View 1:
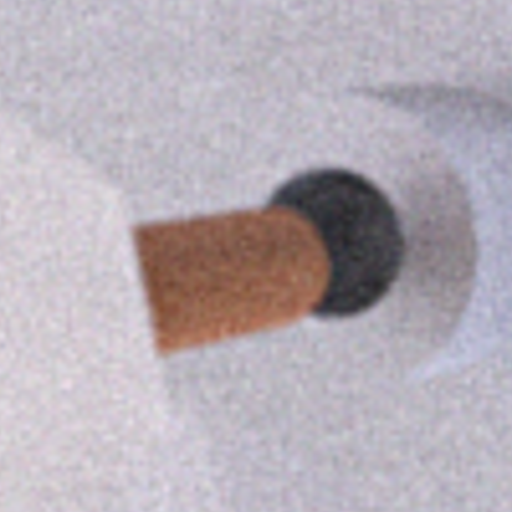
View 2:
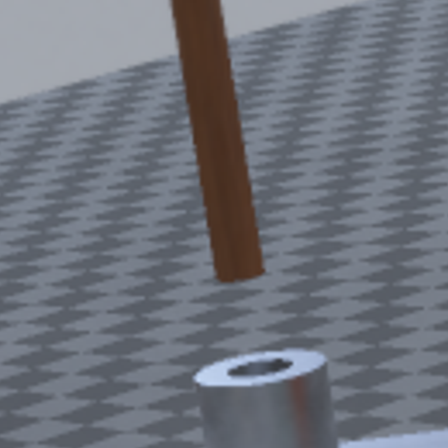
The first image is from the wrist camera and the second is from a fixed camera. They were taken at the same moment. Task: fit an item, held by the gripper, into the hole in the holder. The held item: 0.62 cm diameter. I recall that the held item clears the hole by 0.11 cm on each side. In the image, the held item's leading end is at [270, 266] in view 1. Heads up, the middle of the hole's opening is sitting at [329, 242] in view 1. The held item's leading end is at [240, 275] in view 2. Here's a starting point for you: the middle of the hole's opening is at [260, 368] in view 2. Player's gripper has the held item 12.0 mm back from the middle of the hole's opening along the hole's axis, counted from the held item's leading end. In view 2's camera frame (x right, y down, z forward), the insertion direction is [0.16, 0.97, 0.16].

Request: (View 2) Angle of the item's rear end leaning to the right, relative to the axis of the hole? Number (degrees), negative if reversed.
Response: -0.2

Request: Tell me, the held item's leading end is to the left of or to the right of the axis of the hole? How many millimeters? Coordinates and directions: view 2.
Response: Left, 0.6 mm

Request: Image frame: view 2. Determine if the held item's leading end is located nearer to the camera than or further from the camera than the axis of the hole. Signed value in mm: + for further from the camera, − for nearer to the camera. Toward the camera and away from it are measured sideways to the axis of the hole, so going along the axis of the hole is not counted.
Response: +0.7

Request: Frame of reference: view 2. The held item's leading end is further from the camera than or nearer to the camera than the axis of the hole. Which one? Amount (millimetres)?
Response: Further, 0.7 mm

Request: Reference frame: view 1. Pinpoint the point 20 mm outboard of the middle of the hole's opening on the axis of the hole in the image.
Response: [202, 265]

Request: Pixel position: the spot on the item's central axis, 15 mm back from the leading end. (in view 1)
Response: [167, 286]

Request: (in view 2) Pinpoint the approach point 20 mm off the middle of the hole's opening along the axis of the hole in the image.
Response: [235, 214]

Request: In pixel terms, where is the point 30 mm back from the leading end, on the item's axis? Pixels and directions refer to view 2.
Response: [202, 42]

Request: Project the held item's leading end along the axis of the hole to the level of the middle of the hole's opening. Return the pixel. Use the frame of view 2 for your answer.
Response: [255, 367]

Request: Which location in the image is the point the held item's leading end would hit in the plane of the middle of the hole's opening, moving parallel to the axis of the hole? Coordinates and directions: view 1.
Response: [342, 252]
